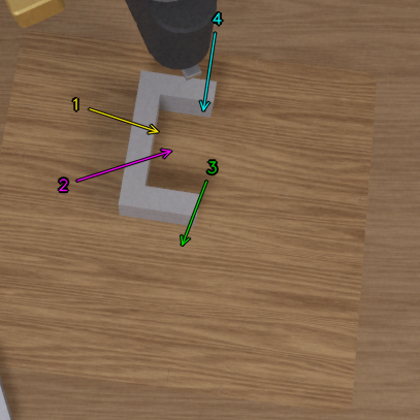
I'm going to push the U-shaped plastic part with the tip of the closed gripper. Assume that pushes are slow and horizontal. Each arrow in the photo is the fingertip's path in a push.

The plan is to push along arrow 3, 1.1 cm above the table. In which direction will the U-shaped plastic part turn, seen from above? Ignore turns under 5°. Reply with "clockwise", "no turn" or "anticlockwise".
clockwise
